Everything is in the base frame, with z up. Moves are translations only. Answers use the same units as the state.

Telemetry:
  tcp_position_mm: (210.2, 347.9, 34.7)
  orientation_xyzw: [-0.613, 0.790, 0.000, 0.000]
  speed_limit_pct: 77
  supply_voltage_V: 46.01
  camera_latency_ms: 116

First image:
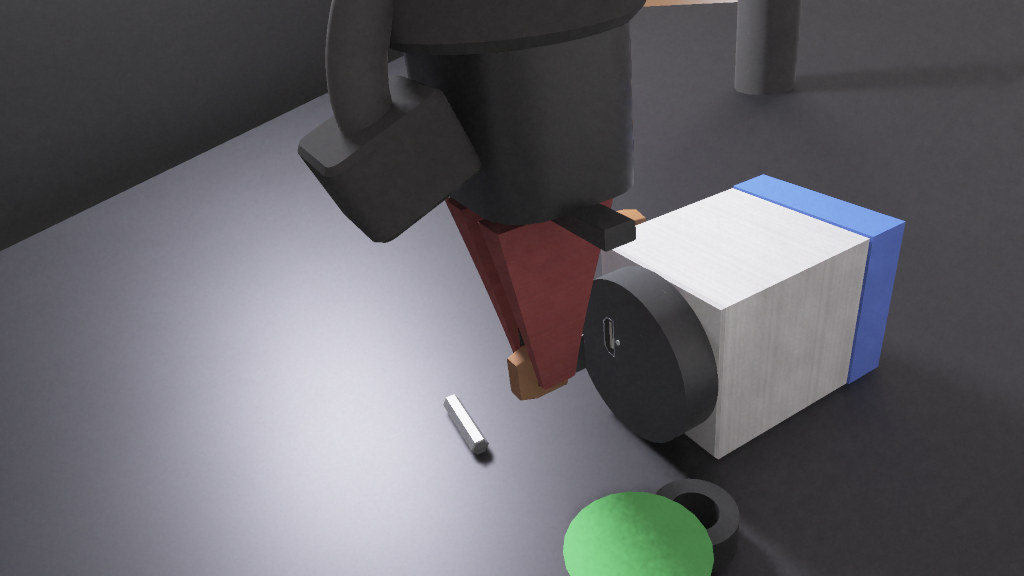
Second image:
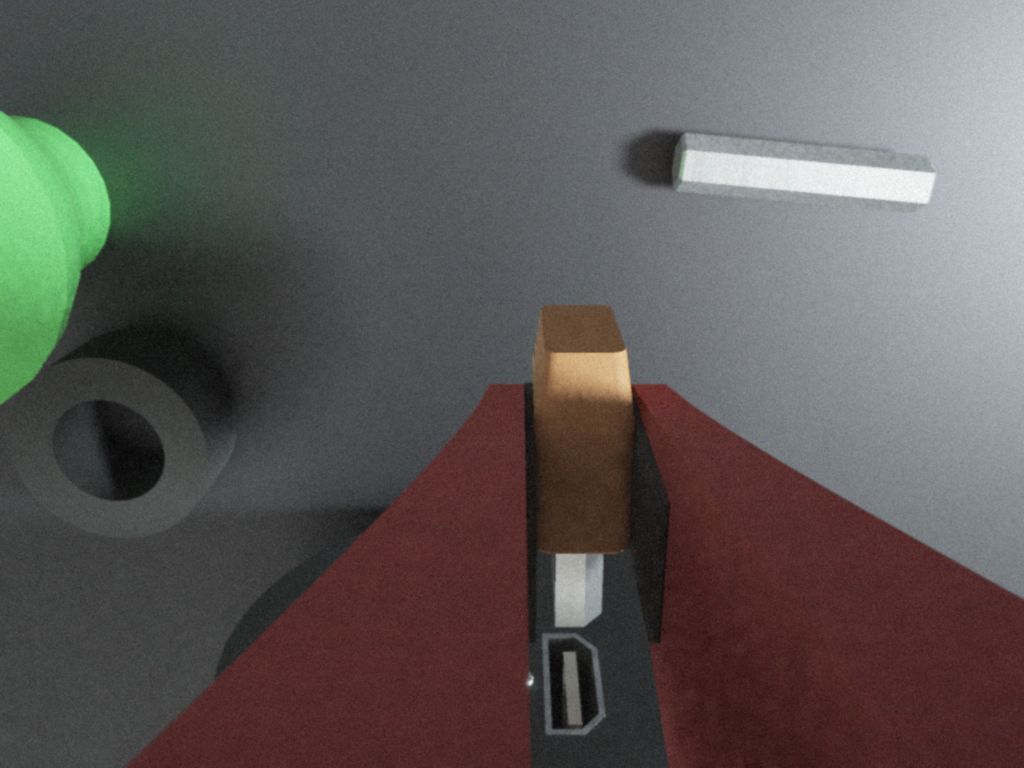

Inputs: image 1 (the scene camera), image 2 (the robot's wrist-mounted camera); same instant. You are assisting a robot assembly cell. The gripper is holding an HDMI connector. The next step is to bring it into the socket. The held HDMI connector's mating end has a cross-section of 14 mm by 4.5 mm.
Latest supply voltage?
46.01 V
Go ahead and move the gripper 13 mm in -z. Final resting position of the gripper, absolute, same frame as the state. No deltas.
(210.2, 347.9, 21.7)
